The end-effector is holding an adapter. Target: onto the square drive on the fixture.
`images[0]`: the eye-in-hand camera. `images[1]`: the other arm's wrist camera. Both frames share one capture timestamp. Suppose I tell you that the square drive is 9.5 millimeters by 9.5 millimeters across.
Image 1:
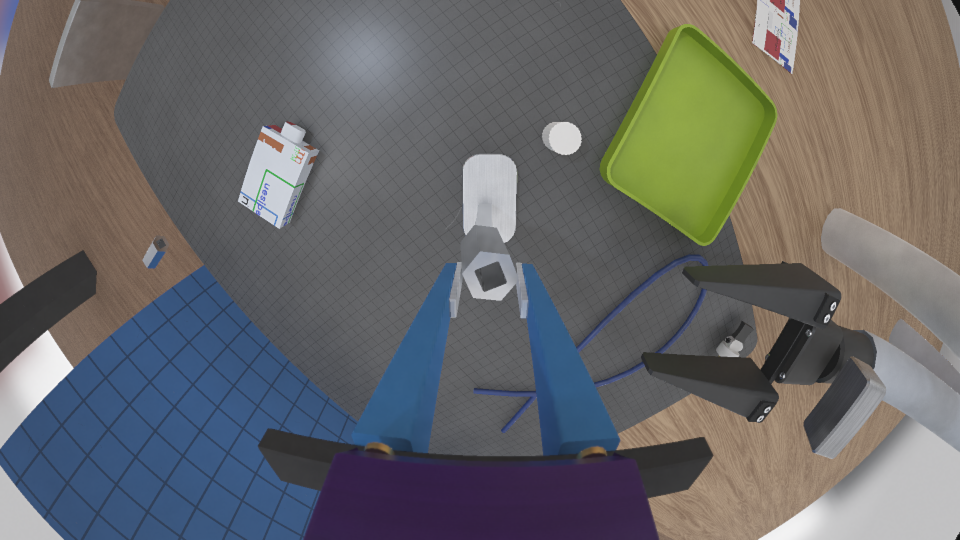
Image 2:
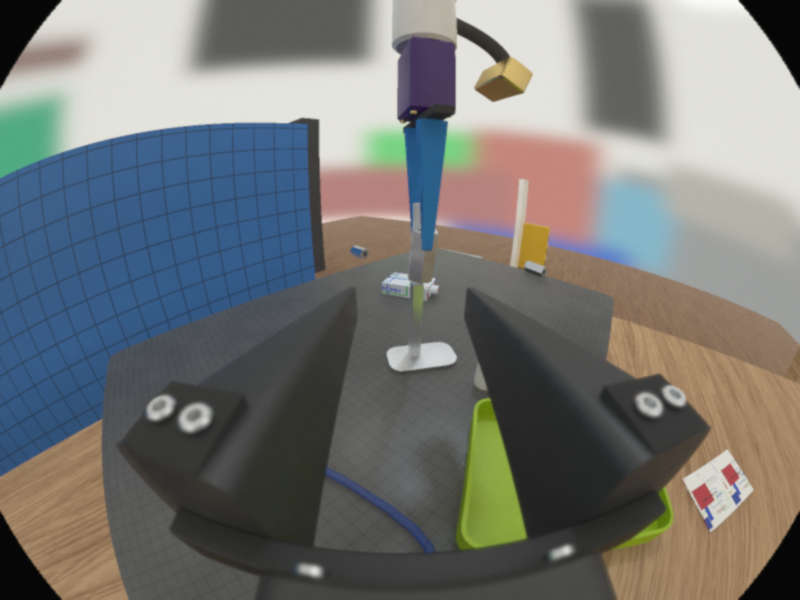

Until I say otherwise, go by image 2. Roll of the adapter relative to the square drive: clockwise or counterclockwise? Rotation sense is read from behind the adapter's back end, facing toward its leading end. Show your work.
Across its leading end, its midline runs from (409, 280) to (429, 276)
Matched to the square drive, that would run from (407, 278) to (431, 278)
So it's rolled about 22° counterclockwise
=> Counterclockwise

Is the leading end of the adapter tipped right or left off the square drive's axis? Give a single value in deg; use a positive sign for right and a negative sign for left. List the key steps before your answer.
Leading end at (419, 278)
20 mm back along its center line: (422, 255)
If it were straight, that would be at (420, 254)
The difference has a component of 2.0 px right
At about 1.26 px/mm, that's 2.0 / 1.26 = 1.6 mm
Its back end leans asin(1.6 / 20) = 5° that way, so its leading end points left
=> -5

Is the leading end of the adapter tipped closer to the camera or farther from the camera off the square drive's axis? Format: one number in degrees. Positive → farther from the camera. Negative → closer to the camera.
5
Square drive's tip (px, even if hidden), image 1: (482, 245)
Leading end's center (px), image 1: (482, 244)
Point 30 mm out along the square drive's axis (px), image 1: (481, 270)
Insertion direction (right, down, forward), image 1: [0.04, -0.43, 0.90]
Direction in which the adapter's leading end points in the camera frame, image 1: [-0.06, -0.38, 0.92]
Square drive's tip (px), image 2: (417, 282)
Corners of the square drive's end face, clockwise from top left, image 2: (411, 281), (420, 280), (423, 284), (413, 284)
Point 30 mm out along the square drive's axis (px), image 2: (418, 247)
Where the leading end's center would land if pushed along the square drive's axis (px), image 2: (419, 282)
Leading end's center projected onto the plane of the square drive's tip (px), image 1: (482, 242)

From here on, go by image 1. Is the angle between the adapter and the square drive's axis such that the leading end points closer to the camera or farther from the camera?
Farther

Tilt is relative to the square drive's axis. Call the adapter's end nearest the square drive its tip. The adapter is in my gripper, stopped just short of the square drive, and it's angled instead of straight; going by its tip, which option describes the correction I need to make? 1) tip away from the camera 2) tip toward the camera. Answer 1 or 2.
2

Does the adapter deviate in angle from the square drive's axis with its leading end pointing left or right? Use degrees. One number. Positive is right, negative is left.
-5

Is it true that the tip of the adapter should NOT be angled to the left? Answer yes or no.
yes

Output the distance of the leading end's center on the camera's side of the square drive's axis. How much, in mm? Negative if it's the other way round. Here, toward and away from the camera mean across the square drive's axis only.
1.8

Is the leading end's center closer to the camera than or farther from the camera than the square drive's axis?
Closer
